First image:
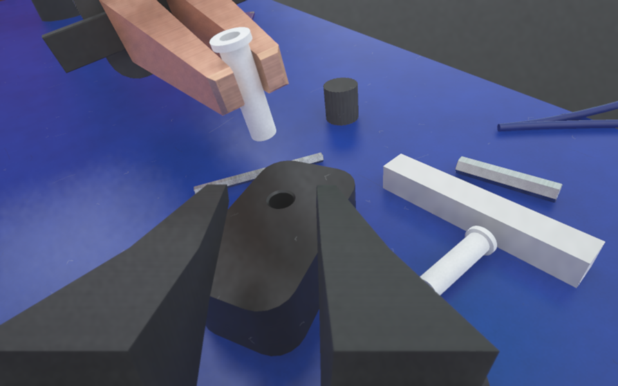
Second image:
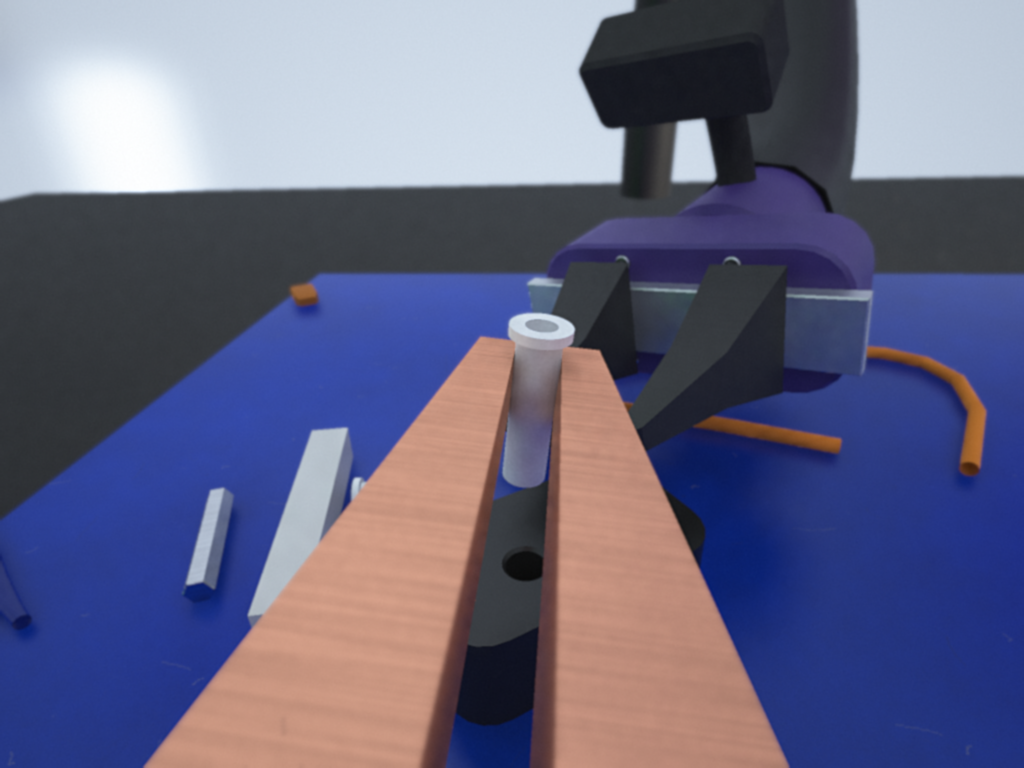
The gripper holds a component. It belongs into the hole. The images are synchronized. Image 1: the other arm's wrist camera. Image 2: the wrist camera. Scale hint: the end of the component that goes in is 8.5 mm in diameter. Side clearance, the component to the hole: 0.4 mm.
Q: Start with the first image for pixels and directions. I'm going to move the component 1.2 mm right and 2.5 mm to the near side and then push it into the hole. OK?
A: Not yet. Tilt the component's rear end 6° right and 2° to the far side, pivoting on its tip. Then make that move, and slide it straight in.
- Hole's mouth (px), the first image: (280, 199)
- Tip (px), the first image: (263, 133)
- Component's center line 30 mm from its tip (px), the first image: (232, 44)
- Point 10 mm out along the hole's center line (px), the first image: (276, 177)
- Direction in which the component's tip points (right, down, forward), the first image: [0.21, 0.71, 0.67]
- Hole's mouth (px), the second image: (525, 563)
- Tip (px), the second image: (523, 474)
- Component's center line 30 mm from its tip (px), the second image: (540, 337)
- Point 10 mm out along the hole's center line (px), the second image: (524, 529)
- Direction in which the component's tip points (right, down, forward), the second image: [-0.08, 0.88, 0.48]
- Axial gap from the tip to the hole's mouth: 26.8 mm
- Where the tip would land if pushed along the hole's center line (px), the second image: (526, 572)
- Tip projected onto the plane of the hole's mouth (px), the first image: (276, 195)

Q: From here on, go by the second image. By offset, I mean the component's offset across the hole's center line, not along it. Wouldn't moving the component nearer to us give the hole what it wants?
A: No

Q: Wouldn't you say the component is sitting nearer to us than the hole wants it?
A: Yes
